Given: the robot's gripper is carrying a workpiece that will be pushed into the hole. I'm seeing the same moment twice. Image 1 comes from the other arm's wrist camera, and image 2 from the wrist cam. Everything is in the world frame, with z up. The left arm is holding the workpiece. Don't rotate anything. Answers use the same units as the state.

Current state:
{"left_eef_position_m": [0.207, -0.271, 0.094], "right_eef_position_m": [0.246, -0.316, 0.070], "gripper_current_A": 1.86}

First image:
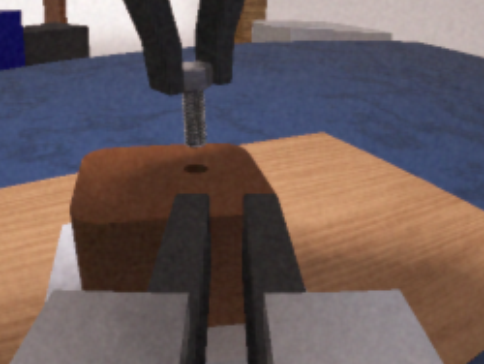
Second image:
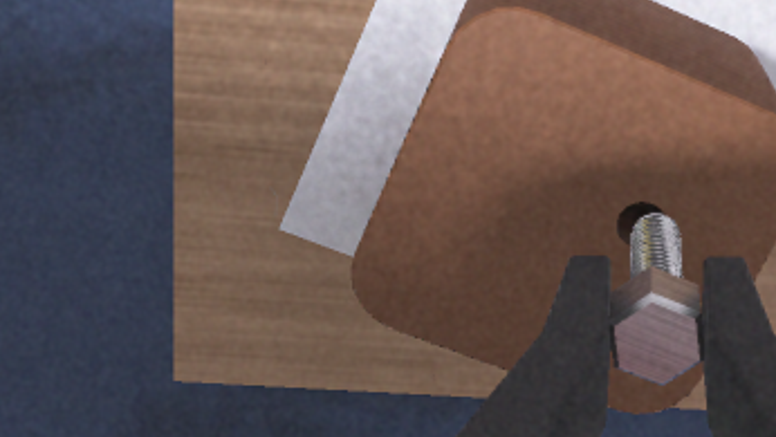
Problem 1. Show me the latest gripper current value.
1.86 A
